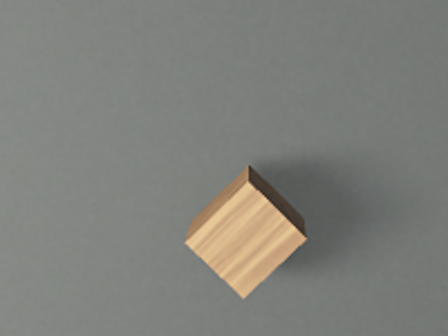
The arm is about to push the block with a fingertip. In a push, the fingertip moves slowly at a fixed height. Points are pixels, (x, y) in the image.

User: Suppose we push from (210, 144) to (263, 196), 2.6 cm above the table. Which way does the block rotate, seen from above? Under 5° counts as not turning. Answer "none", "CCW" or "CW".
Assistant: CW
